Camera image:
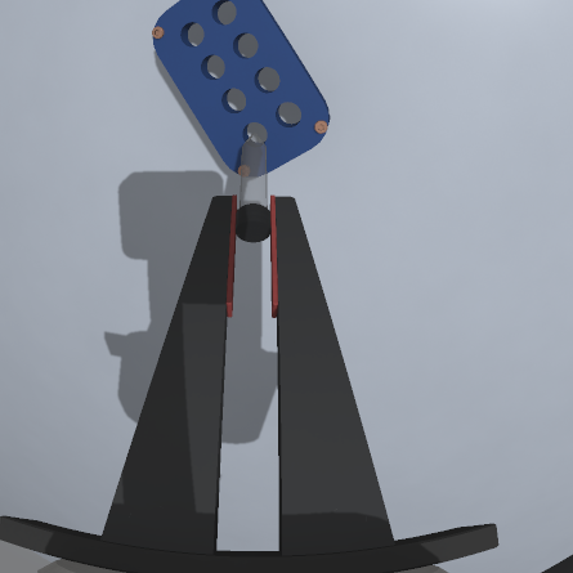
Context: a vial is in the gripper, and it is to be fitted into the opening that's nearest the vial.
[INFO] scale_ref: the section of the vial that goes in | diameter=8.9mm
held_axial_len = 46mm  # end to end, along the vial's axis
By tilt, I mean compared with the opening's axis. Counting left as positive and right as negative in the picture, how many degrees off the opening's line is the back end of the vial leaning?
-10.8°

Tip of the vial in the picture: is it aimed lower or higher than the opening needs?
higher
